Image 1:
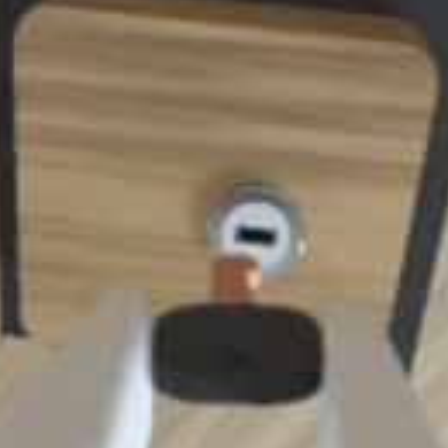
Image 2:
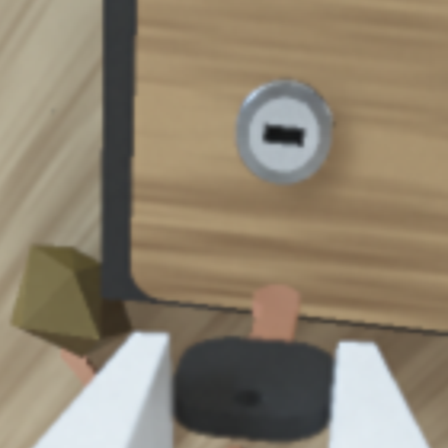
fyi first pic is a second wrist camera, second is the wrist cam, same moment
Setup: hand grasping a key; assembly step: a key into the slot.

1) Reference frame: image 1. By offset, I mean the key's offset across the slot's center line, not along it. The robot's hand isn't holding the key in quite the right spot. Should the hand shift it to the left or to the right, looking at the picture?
It should shift it to the right.
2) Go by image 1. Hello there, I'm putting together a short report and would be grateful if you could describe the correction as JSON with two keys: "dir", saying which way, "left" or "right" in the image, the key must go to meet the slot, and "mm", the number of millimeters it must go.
{"dir": "right", "mm": 2.6}
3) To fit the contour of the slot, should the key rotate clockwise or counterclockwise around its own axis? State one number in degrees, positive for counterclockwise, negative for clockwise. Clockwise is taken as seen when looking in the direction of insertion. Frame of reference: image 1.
-4
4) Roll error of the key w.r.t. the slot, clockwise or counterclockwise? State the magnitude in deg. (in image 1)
4° counterclockwise
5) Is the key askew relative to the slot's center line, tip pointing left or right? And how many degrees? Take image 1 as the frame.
3° left
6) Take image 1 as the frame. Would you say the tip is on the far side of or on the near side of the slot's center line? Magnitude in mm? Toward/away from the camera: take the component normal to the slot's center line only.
13.2 mm to the near side
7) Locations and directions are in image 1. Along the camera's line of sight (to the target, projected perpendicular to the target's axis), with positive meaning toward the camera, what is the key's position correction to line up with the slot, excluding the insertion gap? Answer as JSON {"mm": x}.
{"mm": -13.2}
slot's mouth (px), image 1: (255, 236)
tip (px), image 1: (236, 261)
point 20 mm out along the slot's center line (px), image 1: (250, 278)
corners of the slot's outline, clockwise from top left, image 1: (236, 225), (277, 229), (275, 246), (234, 242)
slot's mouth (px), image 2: (283, 135)
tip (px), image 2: (278, 292)
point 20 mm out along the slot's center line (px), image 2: (280, 162)
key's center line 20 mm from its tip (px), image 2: (264, 350)
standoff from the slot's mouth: 44.9 mm
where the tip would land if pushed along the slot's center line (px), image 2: (287, 207)
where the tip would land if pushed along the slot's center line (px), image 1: (251, 165)
